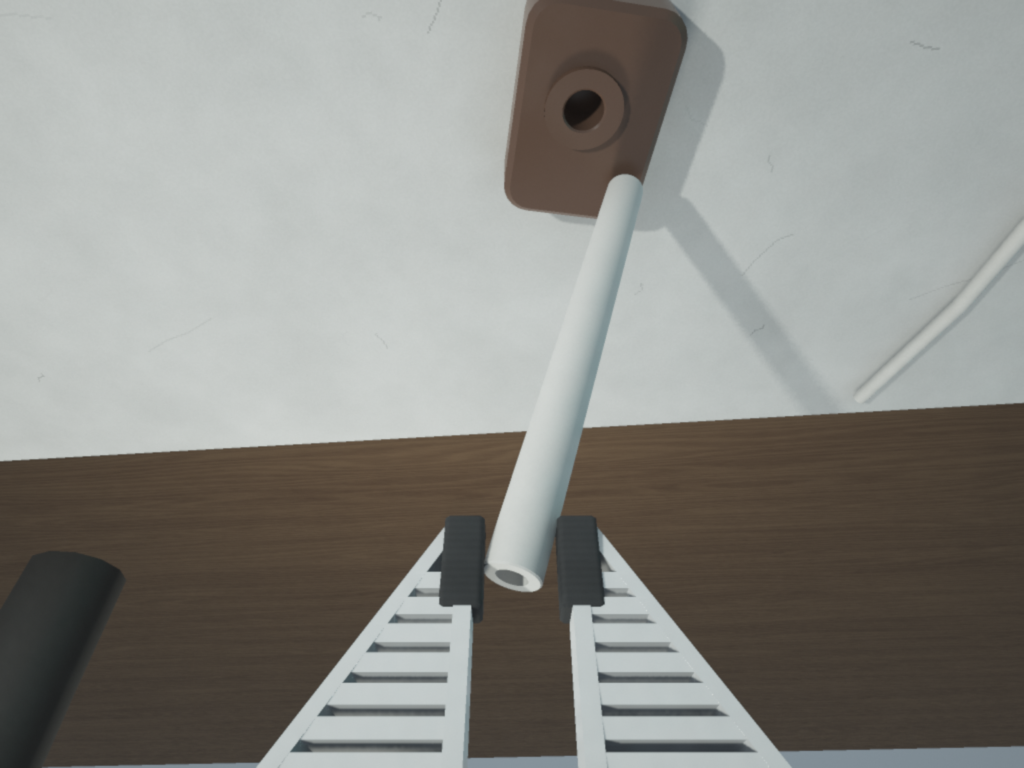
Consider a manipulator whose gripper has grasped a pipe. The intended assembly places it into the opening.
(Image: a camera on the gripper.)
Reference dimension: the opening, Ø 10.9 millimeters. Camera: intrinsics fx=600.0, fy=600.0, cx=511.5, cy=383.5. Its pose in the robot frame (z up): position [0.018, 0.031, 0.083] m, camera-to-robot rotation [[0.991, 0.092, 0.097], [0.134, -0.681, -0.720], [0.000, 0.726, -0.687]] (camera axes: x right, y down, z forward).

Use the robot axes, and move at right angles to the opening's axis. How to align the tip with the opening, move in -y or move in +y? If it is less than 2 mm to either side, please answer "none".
+y
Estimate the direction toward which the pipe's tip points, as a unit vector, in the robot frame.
[0.26, 0.08, -0.96]
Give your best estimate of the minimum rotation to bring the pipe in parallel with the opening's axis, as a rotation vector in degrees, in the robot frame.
[-5, 15, 0]
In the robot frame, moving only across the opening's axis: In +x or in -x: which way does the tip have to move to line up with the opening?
-x
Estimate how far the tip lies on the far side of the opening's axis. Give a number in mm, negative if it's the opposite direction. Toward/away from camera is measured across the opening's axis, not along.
26
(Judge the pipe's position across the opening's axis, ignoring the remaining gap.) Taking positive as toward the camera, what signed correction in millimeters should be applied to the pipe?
+26 mm
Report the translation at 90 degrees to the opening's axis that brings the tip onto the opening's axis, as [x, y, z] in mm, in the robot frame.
[-16.9, 20.4, 0.0]
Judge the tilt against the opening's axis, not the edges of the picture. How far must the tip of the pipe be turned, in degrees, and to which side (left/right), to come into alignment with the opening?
16 degrees, left
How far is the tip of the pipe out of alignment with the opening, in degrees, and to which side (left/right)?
16 degrees, right
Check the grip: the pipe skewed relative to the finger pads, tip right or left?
Right
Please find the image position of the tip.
(625, 190)
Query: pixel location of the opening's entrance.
(584, 111)
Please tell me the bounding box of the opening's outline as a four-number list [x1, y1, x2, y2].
[564, 90, 604, 131]
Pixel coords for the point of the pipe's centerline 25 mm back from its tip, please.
(610, 239)
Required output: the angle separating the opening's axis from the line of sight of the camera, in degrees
23
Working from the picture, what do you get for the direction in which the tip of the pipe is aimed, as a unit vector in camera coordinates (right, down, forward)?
[0.27, -0.73, 0.63]
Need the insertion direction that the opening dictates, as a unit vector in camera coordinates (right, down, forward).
[0.00, -0.73, 0.69]
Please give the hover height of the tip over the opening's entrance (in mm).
2
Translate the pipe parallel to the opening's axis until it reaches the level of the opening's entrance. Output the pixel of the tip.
(624, 188)
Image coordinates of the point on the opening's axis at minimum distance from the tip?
(584, 113)
